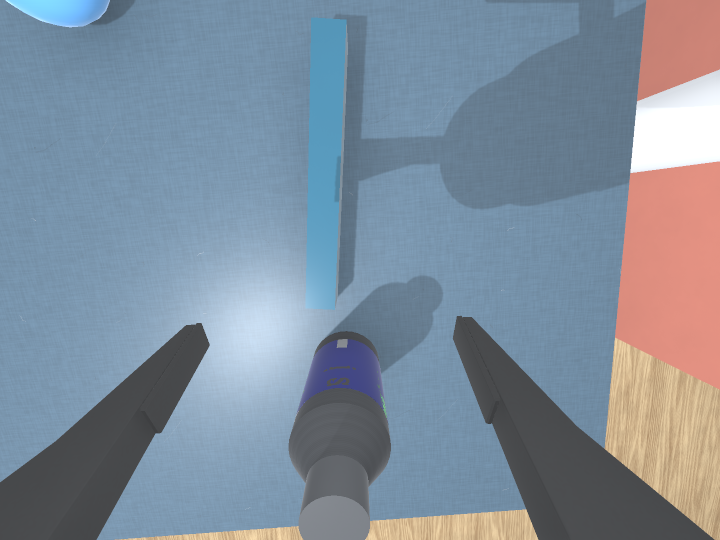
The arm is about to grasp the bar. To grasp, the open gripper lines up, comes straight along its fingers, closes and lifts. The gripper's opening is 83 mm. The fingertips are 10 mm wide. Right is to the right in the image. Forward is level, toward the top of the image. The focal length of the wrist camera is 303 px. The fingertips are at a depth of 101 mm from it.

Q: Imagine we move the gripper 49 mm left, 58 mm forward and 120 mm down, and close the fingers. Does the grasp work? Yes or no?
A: No

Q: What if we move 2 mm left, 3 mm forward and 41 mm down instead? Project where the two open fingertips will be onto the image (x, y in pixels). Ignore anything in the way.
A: [244, 291] and [422, 286]

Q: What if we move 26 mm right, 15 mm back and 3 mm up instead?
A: [284, 377] and [531, 370]
